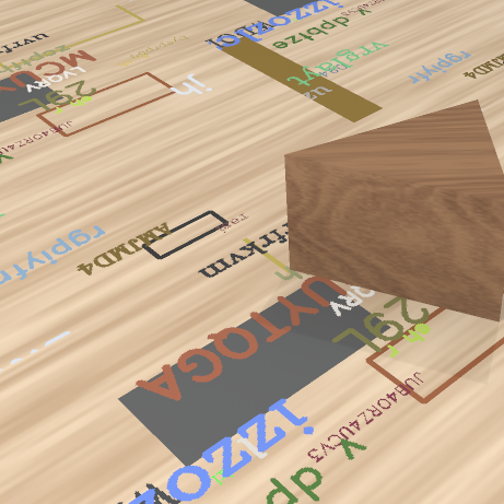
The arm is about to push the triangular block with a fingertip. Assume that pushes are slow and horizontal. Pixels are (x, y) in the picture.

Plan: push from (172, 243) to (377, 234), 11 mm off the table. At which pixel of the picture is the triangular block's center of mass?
(421, 209)

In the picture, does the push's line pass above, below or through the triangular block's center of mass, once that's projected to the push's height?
Through it

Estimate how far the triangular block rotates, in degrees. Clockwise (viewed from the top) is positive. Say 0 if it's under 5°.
0
